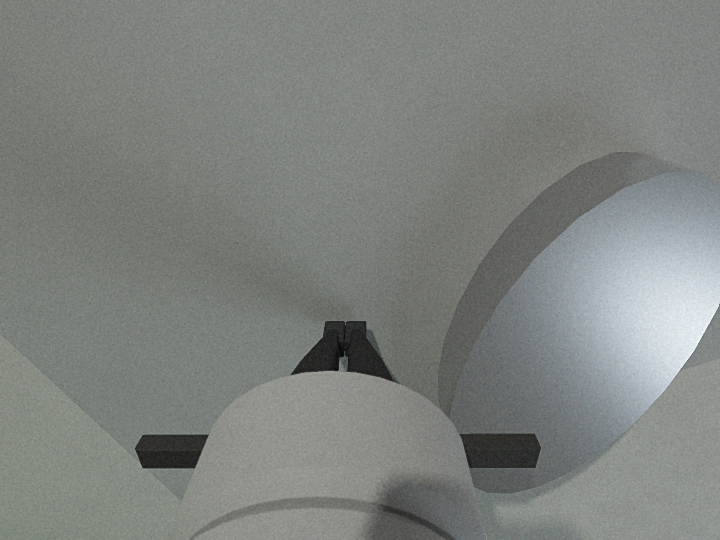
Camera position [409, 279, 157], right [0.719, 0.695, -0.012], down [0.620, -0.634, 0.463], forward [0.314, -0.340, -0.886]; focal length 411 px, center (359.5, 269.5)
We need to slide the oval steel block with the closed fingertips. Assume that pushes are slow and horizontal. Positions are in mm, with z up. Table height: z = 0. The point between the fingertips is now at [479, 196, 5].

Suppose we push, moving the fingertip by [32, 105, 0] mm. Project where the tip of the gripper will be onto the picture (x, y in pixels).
[590, 217]

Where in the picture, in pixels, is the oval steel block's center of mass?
[556, 344]

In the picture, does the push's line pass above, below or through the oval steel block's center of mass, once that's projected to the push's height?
Above it

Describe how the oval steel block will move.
It slides, and turns clockwise by about 25° (seen from above).

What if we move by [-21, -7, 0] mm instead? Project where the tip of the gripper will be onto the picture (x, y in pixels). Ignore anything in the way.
[299, 311]
